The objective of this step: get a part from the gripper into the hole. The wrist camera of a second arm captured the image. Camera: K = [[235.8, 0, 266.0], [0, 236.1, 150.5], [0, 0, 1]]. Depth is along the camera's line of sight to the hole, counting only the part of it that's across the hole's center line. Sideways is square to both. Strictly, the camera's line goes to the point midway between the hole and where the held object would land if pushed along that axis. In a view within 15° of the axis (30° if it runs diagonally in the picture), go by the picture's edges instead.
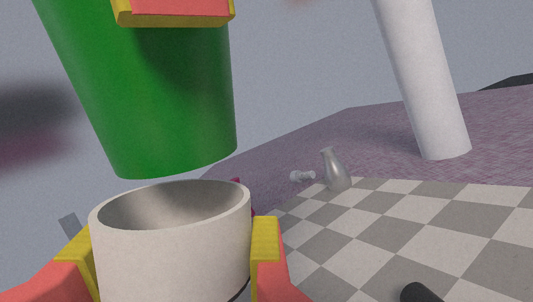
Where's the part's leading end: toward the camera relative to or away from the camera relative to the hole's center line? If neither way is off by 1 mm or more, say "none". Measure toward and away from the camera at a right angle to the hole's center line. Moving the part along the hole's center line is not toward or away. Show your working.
Tip at (180, 155), hole at (177, 198)
Gap along the axis ≈ 12.6 mm
Pushed straight in, it lands at (184, 193)
Its miss has a component of 3.3 px away from the camera
Scale that way ≈ 0.99 px/mm
Offset = 3.3 / 0.99 = 3.3 mm
Answer: away
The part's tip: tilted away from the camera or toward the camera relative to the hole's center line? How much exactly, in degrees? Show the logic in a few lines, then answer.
Tip at (180, 155)
30 mm back along its center line: (154, 53)
If it were straight, that would be at (171, 55)
The difference has a component of 2.3 px toward the camera
At about 0.86 px/mm, that's 2.3 / 0.86 = 2.7 mm
Its rear end leans asin(2.7 / 30) = 5° that way, so its tip points away from the camera
Answer: away, 5°
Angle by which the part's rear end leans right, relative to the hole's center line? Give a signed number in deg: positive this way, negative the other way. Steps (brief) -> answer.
Tip at (180, 155)
30 mm back along its center line: (154, 53)
If it were straight, that would be at (171, 55)
The difference has a component of 16.6 px left
At about 3.79 px/mm, that's 16.6 / 3.79 = 4.4 mm
Its rear end leans asin(4.4 / 30) = 8° that way, so its tip points right
Answer: -8
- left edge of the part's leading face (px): (116, 169)
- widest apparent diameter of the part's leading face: 124 px
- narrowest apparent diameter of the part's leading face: 29 px
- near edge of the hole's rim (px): (179, 226)
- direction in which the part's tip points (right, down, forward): [0.14, 0.95, 0.29]
